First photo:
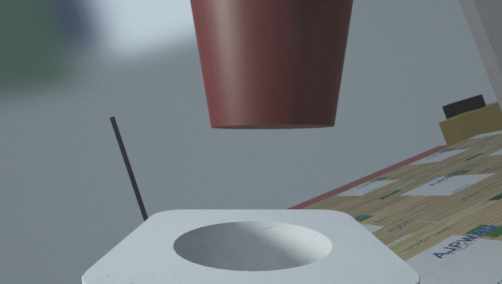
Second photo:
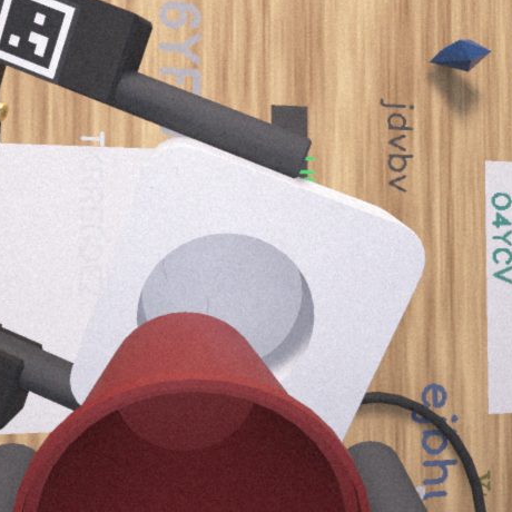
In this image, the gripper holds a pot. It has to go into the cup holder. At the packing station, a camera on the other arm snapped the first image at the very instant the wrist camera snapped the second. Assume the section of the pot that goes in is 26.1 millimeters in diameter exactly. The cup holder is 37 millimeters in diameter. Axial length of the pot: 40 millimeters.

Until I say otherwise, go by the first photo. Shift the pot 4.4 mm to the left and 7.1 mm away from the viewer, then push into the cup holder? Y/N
Yes. It's already straight, so go ahead.
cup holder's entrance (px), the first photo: [252, 240]
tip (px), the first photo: [272, 127]
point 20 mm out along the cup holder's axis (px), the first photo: [252, 156]
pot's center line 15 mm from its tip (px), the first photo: [271, 57]
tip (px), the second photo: [184, 384]
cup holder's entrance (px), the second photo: [225, 319]
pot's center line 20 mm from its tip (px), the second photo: [187, 448]
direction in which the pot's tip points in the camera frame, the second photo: [-0.03, -0.26, 0.97]
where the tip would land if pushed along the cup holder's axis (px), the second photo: [185, 325]
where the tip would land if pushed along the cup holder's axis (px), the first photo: [271, 251]
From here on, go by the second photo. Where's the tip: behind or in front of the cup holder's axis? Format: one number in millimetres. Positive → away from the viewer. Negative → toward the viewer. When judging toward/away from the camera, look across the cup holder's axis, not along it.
+0.8
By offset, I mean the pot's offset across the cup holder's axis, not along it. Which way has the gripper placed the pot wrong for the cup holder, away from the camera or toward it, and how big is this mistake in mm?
Away from the camera, 0.8 mm.
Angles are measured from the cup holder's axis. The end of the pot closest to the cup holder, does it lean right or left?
It leans left.
